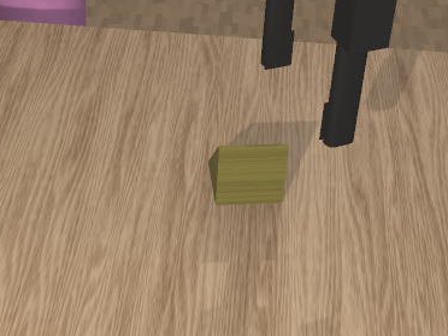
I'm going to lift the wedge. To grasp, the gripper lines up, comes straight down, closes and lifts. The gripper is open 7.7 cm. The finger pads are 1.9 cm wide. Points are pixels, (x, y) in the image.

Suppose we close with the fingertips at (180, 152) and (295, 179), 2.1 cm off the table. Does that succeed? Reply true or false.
true
